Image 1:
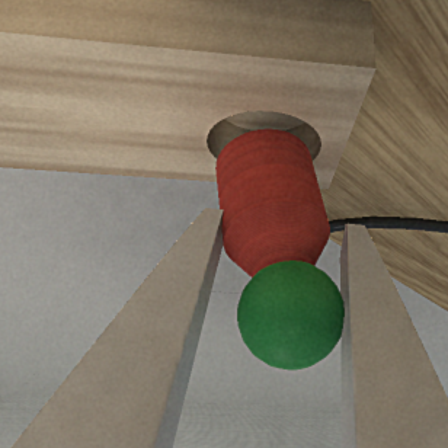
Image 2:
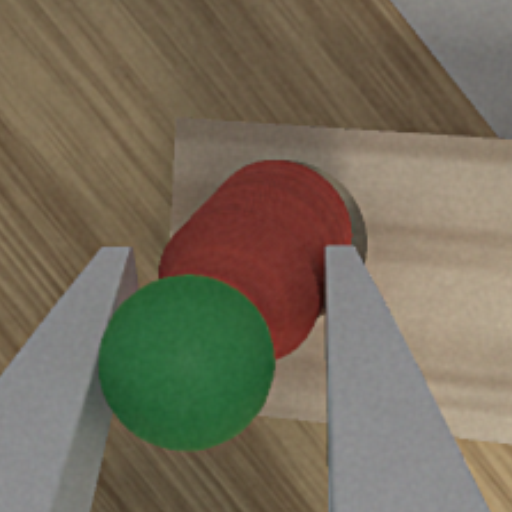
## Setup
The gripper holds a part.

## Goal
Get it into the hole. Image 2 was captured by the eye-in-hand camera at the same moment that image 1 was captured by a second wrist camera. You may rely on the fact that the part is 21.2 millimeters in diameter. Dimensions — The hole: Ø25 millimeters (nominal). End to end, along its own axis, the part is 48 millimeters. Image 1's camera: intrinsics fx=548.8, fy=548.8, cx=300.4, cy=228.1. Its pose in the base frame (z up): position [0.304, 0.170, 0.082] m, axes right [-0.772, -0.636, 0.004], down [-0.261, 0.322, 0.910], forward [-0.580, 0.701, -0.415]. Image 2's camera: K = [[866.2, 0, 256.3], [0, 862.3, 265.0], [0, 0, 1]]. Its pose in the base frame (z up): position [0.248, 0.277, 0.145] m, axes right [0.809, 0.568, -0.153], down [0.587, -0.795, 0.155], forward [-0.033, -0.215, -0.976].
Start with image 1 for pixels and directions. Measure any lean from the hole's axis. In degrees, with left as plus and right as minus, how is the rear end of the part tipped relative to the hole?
-8°

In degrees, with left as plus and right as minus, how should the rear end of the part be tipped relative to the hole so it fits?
+8°

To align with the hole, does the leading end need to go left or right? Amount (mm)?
0.0 mm

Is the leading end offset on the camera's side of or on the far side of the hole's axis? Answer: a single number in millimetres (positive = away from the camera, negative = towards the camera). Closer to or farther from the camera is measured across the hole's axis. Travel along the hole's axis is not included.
2.8

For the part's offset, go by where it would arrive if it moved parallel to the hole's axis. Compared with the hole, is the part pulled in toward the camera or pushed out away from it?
Pushed out

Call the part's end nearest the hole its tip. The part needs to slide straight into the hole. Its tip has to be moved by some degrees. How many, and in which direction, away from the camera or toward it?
16 degrees, toward the camera.

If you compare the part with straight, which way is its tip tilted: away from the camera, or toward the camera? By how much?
Away from the camera, 16 degrees
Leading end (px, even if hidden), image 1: [263, 165]
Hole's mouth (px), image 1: [264, 145]
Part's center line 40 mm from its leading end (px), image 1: [292, 321]
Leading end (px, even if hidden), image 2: [281, 227]
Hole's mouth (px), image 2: [283, 243]
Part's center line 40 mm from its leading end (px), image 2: [182, 368]
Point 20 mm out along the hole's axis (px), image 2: [264, 263]
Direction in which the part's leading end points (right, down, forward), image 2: [0.29, -0.42, 0.86]
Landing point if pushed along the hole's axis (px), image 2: [284, 224]
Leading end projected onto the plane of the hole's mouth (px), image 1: [264, 152]

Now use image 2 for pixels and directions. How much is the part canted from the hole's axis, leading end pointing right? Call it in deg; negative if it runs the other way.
8

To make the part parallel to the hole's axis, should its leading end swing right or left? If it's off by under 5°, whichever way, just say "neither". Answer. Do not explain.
Left
